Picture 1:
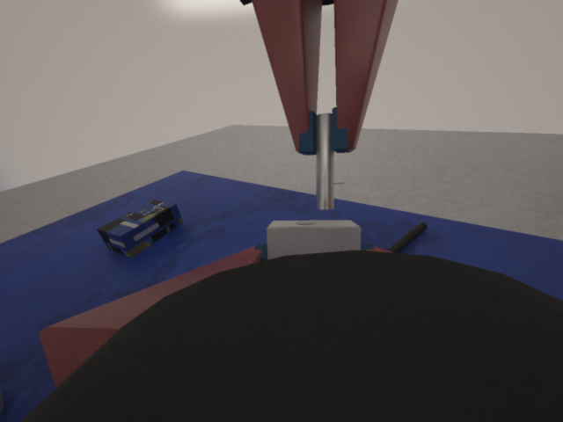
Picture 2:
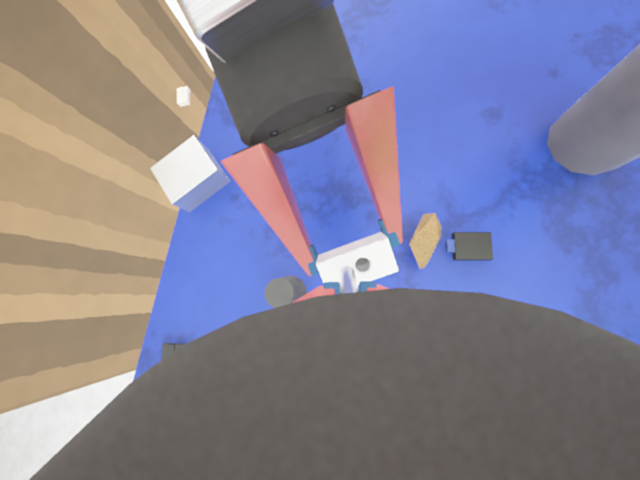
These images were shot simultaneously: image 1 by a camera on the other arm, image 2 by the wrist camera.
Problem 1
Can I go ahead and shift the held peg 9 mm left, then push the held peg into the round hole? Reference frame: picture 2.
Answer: No. That move goes the wrong way. Move the held peg 9 mm right. Then slide it straight in.
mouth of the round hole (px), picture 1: (305, 223)
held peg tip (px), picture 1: (324, 208)
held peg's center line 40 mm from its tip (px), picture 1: (325, 120)
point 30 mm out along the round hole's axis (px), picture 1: (304, 160)
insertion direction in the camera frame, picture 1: [0.02, 0.99, 0.13]
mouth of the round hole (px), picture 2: (362, 265)
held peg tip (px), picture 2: (346, 273)
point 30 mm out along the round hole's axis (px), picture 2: (369, 284)
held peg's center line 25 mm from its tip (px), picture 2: (349, 291)
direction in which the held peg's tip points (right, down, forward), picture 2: [0.04, -0.22, 0.97]
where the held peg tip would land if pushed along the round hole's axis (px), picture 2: (346, 269)
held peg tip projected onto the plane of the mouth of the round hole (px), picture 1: (324, 223)
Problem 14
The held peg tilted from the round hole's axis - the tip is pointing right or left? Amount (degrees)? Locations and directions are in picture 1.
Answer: 0.0 degrees
